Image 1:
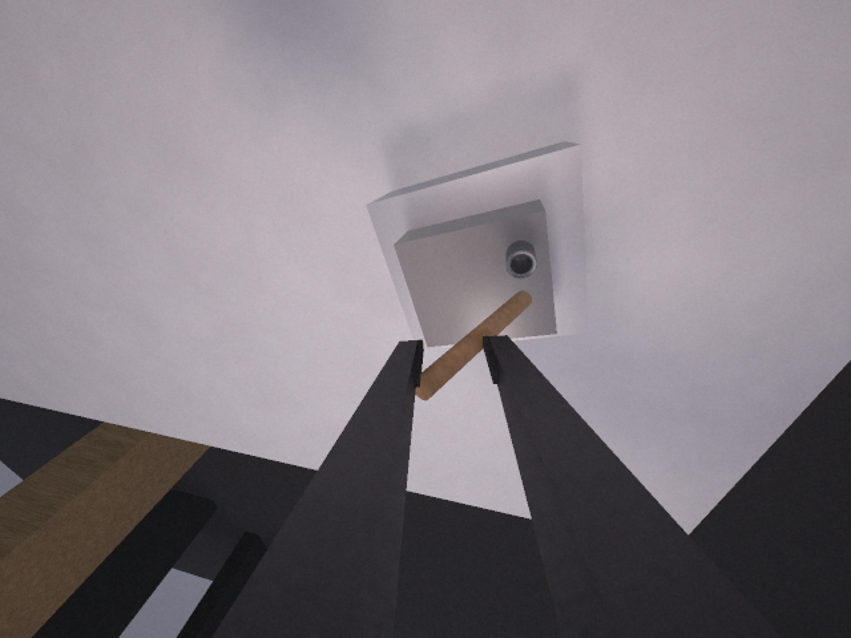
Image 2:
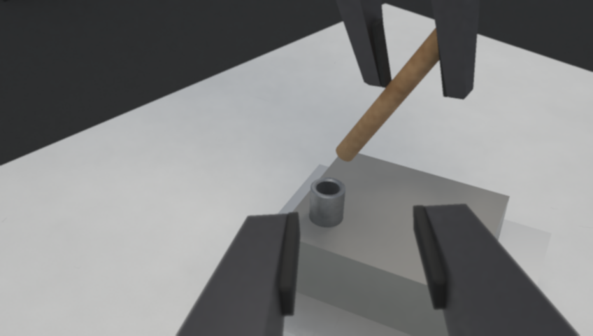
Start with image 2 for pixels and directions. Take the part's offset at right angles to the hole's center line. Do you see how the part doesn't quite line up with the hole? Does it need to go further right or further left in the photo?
It needs to go further left.
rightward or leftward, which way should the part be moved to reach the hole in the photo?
leftward
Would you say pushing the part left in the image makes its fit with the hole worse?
No
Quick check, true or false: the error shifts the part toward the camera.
False
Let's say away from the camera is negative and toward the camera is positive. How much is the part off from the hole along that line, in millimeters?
-11 mm
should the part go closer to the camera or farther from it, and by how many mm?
closer to the camera, 11 mm
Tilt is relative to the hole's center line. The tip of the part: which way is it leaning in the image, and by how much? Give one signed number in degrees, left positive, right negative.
26°
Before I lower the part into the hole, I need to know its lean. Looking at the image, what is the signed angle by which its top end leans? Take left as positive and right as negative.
-26°
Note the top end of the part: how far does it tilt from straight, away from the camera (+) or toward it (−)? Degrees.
-15°
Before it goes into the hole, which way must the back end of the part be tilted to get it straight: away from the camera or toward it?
The back end must be tilted 15° away from the camera.
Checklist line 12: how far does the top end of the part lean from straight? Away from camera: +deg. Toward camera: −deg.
-15°
